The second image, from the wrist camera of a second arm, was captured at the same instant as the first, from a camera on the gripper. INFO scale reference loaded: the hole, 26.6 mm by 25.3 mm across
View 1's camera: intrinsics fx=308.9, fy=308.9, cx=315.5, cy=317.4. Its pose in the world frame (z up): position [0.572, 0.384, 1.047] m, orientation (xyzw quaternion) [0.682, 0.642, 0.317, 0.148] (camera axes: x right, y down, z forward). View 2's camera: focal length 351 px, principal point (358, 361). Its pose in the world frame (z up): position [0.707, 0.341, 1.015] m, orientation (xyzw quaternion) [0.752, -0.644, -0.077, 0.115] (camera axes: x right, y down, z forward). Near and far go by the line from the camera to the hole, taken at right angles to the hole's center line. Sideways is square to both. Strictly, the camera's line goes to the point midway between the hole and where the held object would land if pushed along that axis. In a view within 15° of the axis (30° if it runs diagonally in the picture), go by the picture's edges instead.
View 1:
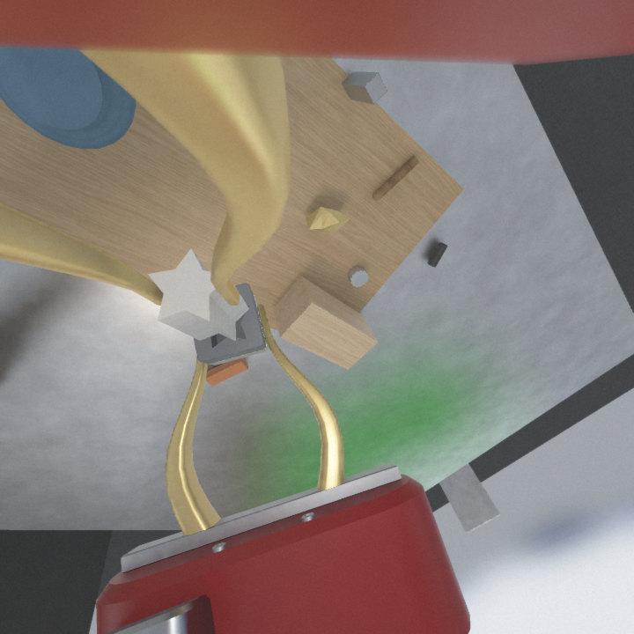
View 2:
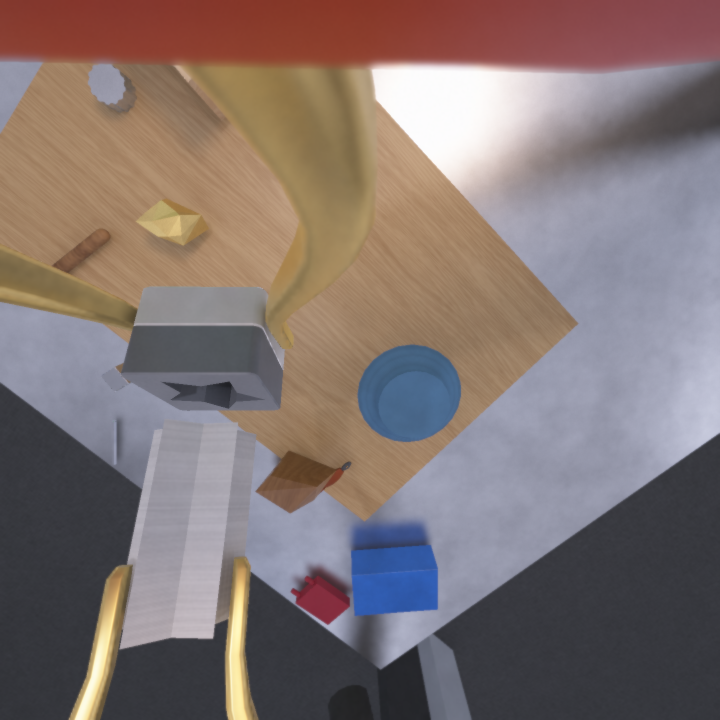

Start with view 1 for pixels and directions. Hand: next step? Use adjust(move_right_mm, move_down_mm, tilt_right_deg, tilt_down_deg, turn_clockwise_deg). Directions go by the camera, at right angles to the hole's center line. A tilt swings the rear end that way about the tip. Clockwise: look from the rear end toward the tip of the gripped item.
adjust(-0.2, 0.1, 0, 1, -16)
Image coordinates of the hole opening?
(224, 321)
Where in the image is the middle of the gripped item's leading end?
(220, 317)
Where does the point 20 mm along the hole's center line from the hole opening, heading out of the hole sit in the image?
(213, 311)
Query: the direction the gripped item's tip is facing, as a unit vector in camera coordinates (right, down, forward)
[-0.05, 0.22, 0.97]
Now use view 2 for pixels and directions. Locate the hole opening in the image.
(212, 395)
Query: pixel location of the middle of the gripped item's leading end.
(206, 429)
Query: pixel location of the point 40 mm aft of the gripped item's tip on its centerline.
(178, 613)
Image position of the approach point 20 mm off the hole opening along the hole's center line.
(200, 472)
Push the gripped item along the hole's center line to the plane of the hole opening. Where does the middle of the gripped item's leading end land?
(211, 395)
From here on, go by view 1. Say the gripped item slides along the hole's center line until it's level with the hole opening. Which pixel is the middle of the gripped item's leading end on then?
(224, 321)
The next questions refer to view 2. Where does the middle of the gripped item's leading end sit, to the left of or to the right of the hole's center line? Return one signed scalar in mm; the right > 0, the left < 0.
-0.2
